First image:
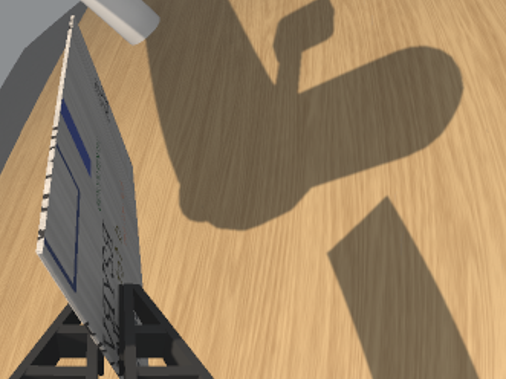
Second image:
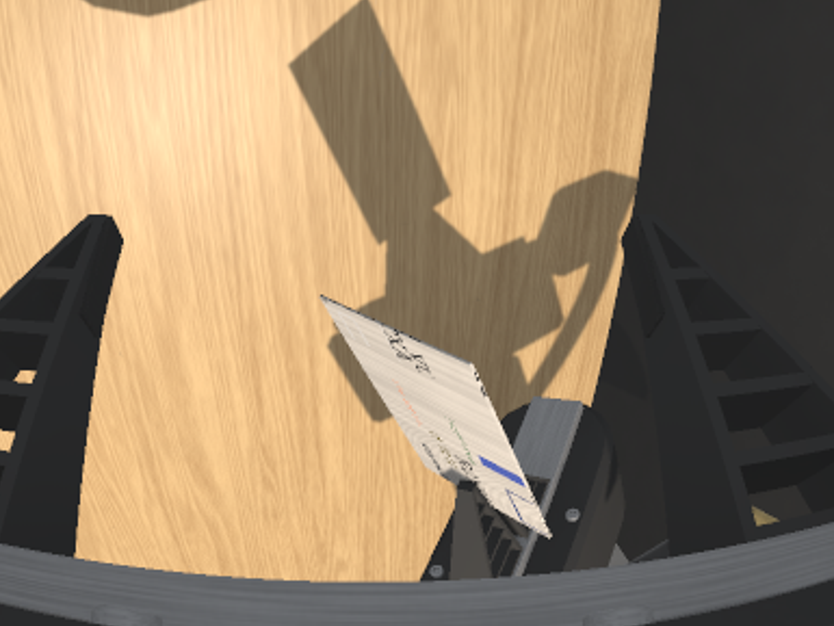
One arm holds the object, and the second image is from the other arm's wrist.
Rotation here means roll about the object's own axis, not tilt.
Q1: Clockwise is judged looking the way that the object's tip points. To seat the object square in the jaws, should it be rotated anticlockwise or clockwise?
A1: clockwise
